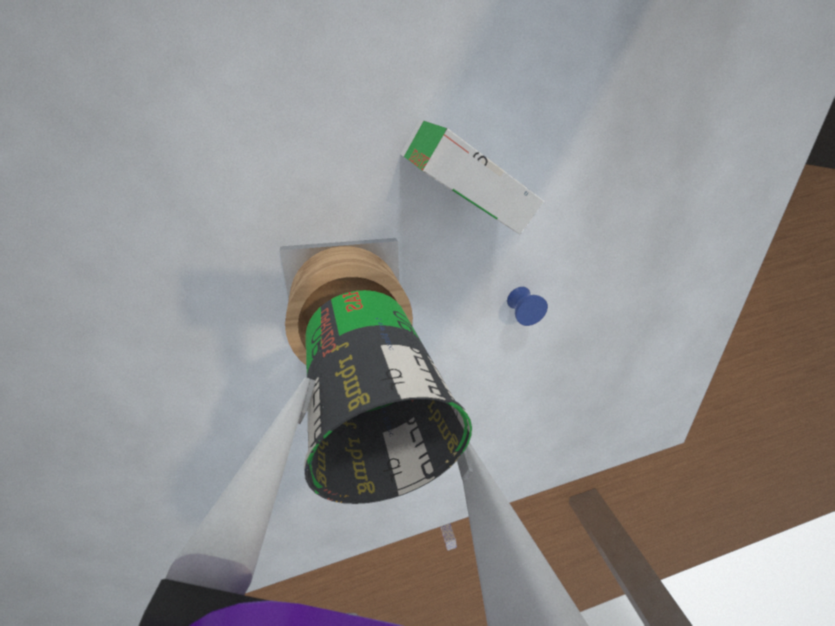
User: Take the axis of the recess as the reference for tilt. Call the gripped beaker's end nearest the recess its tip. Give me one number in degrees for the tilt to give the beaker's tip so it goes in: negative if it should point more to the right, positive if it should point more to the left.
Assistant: -2°
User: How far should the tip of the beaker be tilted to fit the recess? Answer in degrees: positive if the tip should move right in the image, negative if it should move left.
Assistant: +2°
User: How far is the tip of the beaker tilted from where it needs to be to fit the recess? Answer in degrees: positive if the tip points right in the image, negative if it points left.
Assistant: -2°
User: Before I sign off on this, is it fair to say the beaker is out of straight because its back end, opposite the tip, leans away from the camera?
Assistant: Yes
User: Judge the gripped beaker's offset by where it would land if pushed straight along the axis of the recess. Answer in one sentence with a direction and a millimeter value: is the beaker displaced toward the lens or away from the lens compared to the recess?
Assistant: It is displaced 1.0 mm away from the lens.
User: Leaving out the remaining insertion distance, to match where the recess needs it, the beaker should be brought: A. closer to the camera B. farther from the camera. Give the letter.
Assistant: A
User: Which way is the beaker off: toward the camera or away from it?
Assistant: Away from the camera, 1.0 mm.
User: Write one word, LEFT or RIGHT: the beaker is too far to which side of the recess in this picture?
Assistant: RIGHT
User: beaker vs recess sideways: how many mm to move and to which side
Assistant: 2.6 mm, left
